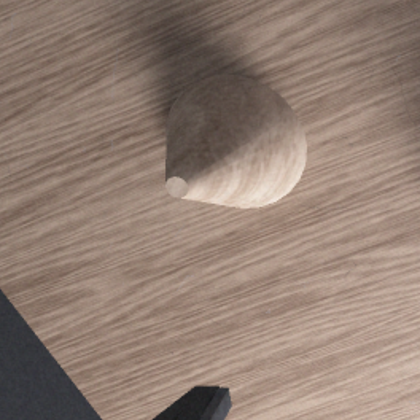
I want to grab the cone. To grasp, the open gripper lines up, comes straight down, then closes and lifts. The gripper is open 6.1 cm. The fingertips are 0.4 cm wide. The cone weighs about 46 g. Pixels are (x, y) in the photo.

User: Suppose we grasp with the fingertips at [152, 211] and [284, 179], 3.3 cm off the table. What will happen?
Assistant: It slips out as the fingers close.
